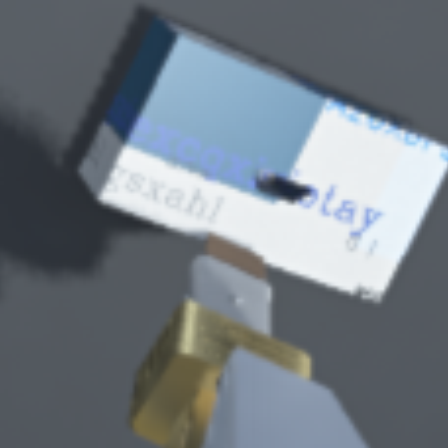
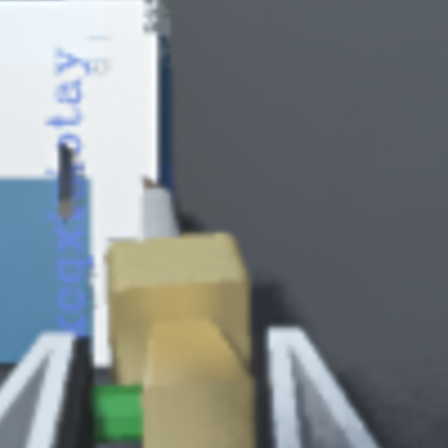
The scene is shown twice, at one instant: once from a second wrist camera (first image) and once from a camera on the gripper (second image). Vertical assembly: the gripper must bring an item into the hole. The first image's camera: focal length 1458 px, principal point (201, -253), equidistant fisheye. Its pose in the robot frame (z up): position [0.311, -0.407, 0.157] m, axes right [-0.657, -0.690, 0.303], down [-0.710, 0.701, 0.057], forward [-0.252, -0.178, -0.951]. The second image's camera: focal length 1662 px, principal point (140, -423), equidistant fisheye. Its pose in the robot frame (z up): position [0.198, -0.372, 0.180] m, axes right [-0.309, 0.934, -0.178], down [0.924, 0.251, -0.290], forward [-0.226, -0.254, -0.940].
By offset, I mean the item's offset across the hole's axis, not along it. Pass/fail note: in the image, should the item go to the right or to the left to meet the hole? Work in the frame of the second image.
To the left
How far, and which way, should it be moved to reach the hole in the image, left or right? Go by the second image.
9.2 mm left
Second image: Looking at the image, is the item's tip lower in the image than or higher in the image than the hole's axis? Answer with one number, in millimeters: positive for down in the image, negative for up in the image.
2.4
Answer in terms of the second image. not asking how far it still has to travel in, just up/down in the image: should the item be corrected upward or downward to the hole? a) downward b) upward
b
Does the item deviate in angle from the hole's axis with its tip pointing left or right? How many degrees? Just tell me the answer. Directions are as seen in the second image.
Left, 14°
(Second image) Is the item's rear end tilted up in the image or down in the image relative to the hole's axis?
Down
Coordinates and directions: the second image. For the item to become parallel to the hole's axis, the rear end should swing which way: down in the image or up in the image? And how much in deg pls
Up, 17°
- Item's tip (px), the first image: (233, 249)
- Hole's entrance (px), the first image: (280, 187)
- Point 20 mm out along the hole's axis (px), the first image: (343, 246)
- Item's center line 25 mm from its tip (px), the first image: (223, 355)
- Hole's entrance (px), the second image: (71, 182)
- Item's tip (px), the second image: (151, 205)
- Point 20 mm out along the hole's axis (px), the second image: (27, 194)
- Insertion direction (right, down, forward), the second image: [0.18, 0.29, 0.94]
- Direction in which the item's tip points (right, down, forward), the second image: [-0.06, 0.01, 1.00]
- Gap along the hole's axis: 1.4 mm
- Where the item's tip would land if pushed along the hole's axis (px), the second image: (154, 204)
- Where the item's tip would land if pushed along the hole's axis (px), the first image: (230, 245)
